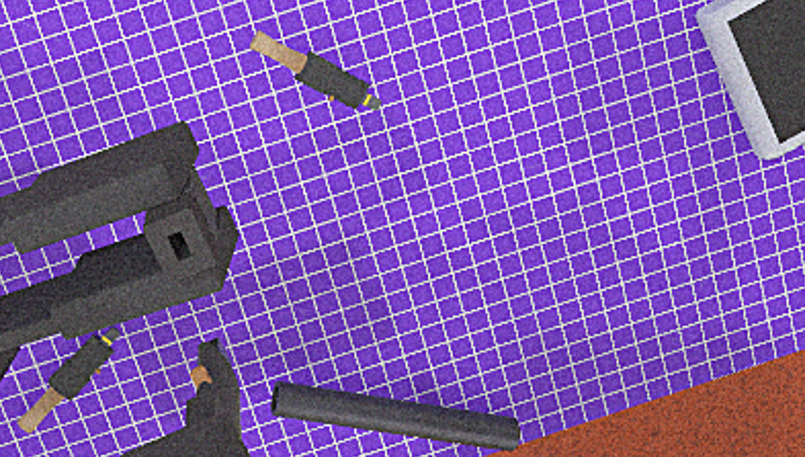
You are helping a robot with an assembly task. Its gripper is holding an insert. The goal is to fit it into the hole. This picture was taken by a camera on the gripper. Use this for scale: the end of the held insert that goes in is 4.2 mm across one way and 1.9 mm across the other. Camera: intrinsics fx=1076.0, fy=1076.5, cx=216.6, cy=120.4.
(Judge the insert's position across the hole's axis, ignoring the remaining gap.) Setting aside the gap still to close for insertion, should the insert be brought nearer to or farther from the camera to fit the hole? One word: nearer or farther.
nearer
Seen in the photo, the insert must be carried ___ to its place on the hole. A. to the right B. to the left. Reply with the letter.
B
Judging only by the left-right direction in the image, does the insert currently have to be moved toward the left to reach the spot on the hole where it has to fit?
Yes
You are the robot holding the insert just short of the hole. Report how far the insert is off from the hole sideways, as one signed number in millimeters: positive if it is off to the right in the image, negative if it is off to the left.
+6.7 mm
